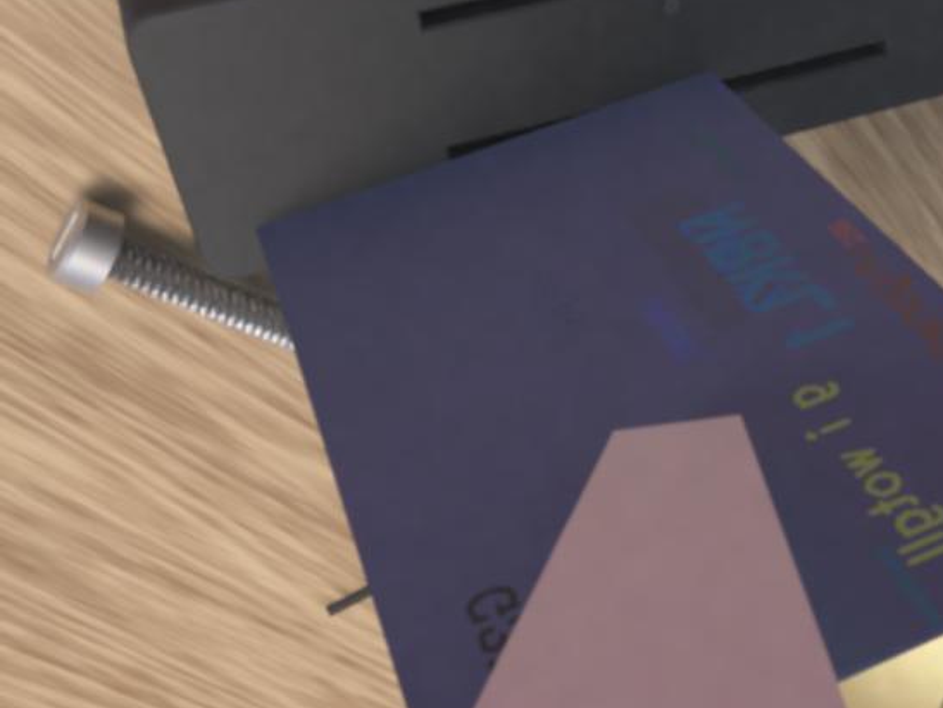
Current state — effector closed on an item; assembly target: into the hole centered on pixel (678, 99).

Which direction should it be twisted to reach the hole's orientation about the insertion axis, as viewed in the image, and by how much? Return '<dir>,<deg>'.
clockwise,6

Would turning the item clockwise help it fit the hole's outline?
Yes.

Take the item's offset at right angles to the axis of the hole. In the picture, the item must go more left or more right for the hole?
More right

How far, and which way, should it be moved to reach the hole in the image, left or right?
23 mm right

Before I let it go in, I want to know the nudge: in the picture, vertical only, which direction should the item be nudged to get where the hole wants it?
Up

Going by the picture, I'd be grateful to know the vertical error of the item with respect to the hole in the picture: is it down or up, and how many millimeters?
Down, 2 mm

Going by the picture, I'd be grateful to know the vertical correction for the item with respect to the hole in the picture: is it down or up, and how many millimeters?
Up, 2 mm
